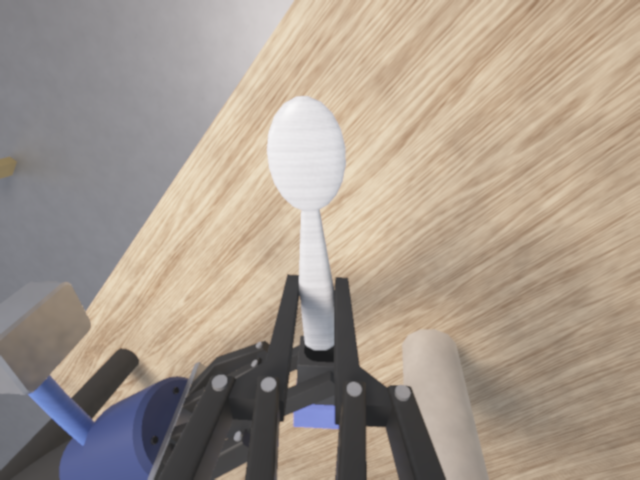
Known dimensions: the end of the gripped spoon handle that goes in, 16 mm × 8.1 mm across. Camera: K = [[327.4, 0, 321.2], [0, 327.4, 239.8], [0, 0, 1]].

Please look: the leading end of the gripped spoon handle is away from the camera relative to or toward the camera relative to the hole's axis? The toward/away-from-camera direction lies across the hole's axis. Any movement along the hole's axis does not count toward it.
Toward
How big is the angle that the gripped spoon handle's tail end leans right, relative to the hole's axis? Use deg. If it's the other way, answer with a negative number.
-6
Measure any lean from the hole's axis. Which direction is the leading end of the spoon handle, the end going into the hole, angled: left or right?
right
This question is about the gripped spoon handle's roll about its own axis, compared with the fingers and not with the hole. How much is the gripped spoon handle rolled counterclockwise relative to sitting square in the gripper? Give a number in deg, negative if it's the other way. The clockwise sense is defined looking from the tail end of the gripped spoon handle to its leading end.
0
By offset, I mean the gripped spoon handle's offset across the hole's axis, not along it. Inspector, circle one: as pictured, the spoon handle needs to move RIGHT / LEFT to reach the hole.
Right
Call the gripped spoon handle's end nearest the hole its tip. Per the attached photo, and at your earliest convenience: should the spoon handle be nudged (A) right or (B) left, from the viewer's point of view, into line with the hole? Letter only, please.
A
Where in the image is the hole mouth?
(324, 350)
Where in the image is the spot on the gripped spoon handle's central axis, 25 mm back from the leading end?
(318, 311)
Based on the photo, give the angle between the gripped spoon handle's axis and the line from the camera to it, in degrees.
39
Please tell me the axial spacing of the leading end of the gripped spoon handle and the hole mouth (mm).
11
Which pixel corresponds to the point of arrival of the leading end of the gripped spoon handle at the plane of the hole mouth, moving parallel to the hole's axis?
(319, 359)
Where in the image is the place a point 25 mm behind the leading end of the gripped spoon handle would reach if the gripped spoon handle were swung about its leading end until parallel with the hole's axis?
(323, 311)
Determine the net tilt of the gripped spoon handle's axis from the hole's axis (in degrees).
6
